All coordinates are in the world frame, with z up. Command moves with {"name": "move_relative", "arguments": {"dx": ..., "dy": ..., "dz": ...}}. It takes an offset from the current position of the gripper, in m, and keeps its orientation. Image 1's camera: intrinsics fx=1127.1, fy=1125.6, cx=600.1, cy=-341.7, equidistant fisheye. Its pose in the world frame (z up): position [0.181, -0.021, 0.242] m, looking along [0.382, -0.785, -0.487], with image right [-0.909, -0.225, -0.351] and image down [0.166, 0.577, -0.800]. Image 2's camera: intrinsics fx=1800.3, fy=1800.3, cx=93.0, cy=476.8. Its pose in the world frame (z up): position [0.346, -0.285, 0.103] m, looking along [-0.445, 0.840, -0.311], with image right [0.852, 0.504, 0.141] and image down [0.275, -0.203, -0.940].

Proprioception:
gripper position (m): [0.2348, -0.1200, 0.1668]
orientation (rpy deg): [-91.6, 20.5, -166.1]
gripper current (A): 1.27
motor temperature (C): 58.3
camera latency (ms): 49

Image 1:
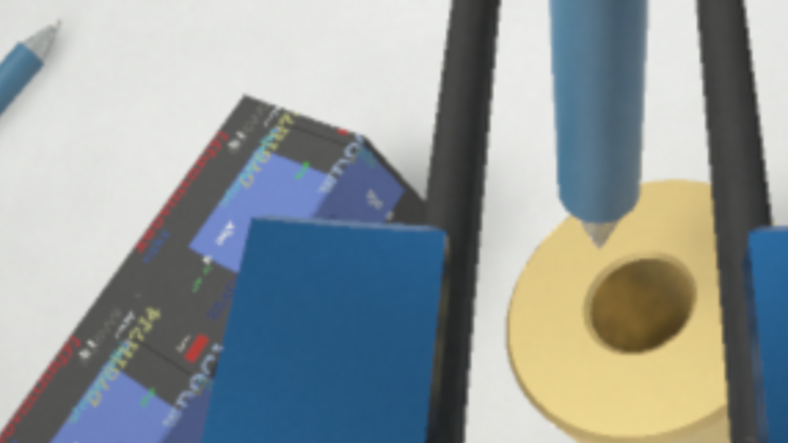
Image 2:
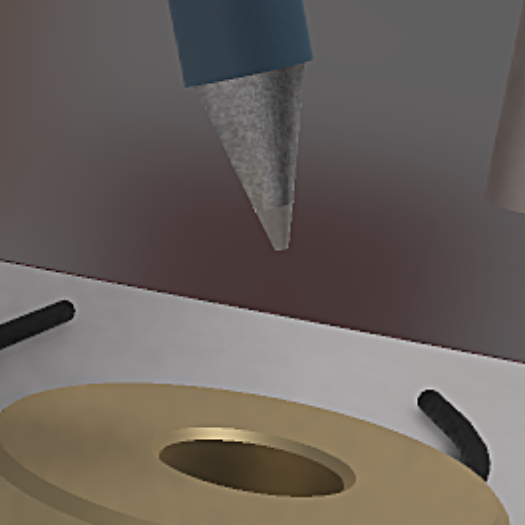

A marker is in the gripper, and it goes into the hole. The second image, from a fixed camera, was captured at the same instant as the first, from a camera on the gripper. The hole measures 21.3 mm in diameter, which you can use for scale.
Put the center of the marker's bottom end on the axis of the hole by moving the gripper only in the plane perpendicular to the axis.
{"name": "move_relative", "arguments": {"dx": 0.0007, "dy": 0.0009, "dz": 0.0000}}
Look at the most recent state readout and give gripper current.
1.27 A
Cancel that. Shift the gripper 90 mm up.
{"name": "move_relative", "arguments": {"dx": 0.0000, "dy": 0.0000, "dz": 0.0900}}
